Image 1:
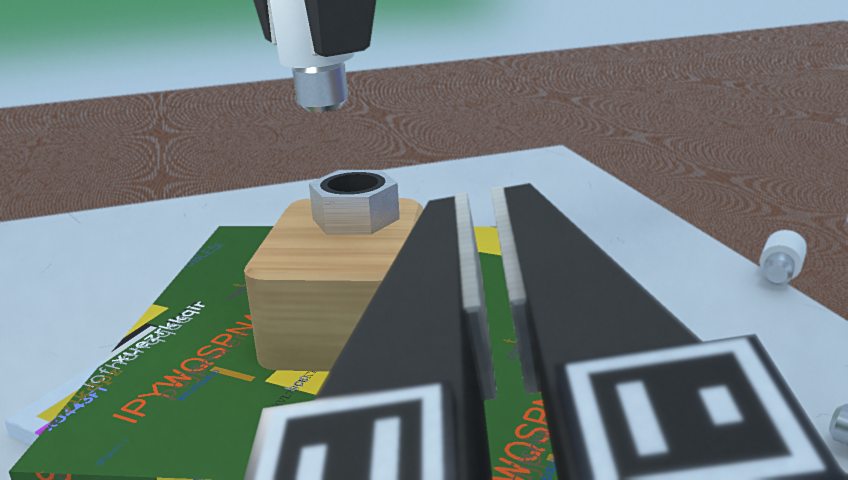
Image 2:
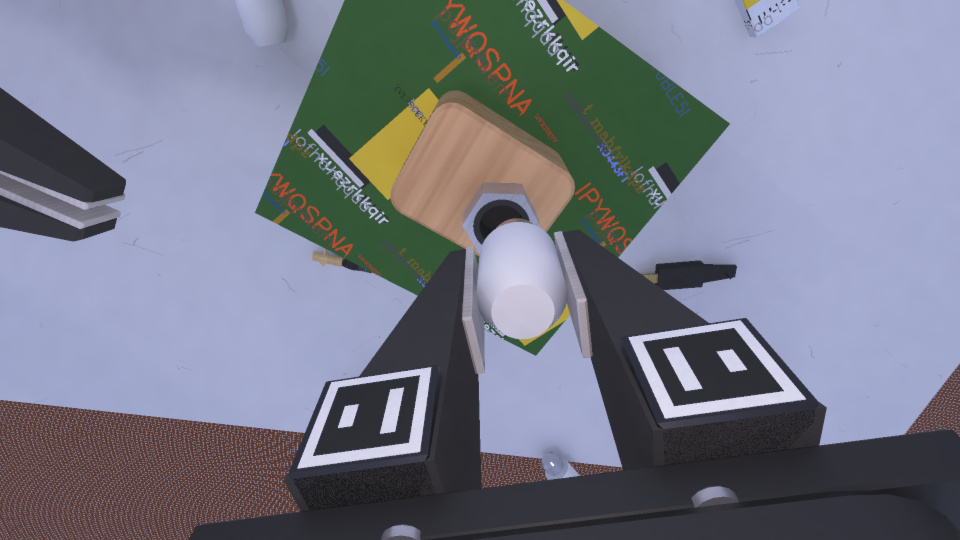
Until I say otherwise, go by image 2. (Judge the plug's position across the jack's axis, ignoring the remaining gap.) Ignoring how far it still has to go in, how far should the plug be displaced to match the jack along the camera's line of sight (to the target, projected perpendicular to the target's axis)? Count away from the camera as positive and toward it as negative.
+5.1 mm

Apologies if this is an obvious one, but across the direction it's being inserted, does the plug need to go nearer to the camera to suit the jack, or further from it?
further

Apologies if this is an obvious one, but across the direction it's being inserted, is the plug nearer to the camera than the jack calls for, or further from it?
nearer

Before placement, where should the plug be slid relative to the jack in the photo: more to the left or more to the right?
It should be slid more to the left.

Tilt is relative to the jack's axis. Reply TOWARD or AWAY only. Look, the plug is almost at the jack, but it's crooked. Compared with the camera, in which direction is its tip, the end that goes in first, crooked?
AWAY

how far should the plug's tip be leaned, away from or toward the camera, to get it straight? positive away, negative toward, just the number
-3°
